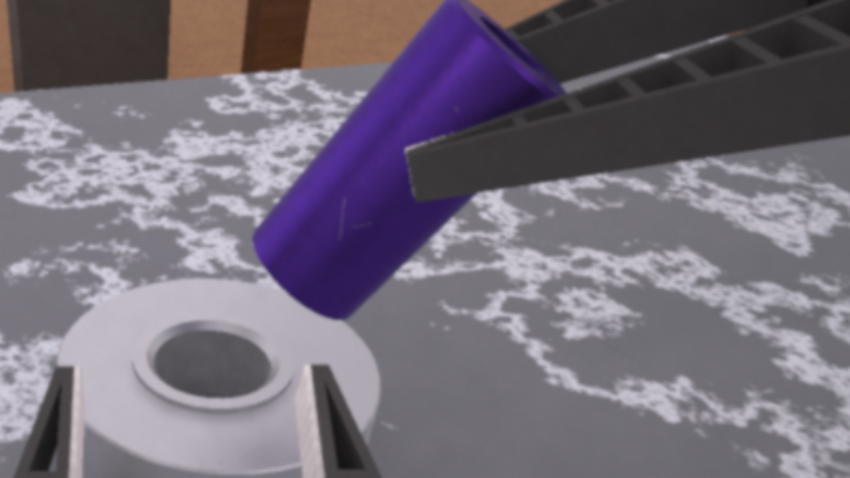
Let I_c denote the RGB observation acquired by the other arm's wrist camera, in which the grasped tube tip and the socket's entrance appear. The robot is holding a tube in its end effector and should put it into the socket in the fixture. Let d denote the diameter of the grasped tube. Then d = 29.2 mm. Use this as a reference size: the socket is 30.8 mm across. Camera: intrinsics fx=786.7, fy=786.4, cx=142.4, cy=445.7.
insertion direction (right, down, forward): [-0.02, 0.74, 0.67]
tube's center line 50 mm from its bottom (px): (480, 79)
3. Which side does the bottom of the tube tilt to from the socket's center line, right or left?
left
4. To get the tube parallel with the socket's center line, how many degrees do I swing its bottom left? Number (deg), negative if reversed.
-30.7
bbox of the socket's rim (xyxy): [154, 324, 272, 393]
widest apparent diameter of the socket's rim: 118 px
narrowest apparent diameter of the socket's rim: 69 px
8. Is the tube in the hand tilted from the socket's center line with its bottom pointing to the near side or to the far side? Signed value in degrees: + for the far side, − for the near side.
0.0
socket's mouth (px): (212, 356)
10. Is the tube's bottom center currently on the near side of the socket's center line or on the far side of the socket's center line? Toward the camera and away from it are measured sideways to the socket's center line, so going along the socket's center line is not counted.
near side
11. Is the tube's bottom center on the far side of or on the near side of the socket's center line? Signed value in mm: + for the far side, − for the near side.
-6
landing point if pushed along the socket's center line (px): (284, 380)
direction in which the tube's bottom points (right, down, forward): [-0.52, 0.57, 0.64]
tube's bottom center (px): (304, 271)
